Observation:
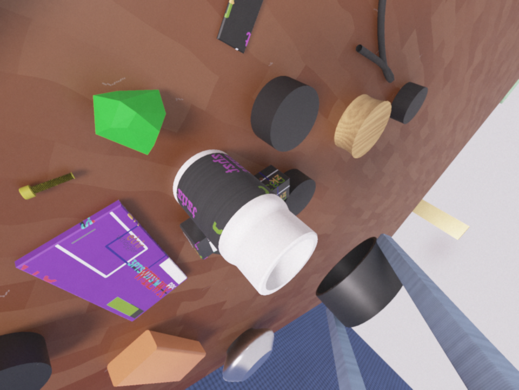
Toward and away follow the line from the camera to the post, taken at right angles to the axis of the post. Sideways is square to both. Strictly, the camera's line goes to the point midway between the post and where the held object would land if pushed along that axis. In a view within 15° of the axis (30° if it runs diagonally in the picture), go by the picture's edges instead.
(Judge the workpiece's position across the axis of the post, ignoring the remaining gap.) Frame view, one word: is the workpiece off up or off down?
up
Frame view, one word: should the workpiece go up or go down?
down
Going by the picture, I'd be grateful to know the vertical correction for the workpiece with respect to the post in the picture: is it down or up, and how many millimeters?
Down, 17.0 mm
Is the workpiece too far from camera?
Yes
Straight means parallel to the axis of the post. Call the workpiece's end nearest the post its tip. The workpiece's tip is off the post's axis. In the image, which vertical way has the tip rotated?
Up
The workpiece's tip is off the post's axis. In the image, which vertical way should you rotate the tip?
Down
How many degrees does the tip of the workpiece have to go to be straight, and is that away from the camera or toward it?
19°, away from the camera
